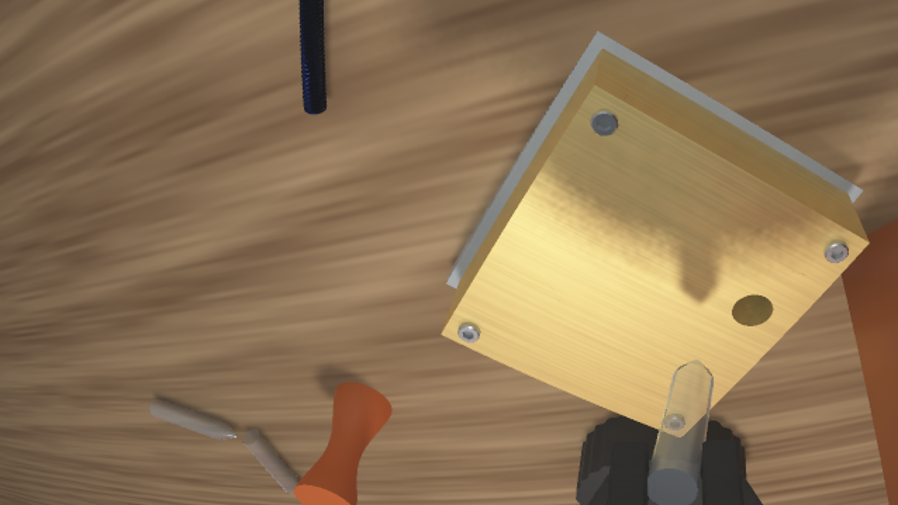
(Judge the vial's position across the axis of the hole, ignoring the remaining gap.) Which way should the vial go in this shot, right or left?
It should go right.
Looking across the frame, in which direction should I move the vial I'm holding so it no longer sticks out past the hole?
To the right.
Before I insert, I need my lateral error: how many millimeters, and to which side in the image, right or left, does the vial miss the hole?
13.7 mm, left
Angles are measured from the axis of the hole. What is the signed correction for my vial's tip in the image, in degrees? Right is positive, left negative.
-6.1°
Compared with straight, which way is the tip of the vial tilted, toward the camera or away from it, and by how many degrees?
Away from the camera, 16.9°
